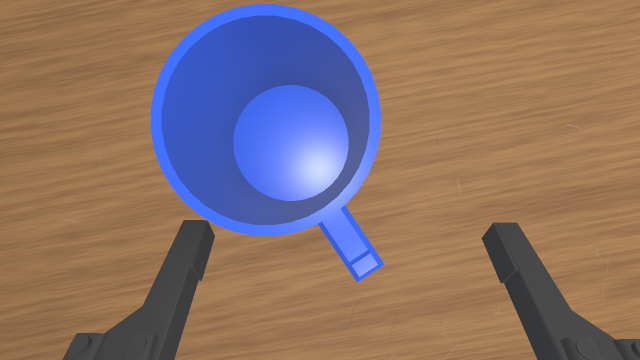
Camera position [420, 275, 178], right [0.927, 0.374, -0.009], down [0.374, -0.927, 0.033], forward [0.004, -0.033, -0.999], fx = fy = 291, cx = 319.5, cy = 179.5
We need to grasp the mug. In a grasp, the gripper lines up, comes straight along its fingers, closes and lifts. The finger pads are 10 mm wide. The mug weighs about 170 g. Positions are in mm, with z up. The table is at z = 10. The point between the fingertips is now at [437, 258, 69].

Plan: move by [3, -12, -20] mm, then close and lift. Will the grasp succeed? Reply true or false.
true

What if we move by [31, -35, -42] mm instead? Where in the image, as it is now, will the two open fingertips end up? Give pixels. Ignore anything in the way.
[273, 295] and [469, 297]

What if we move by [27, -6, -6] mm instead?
[274, 264] and [535, 266]

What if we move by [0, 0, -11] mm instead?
[221, 223] and [472, 225]
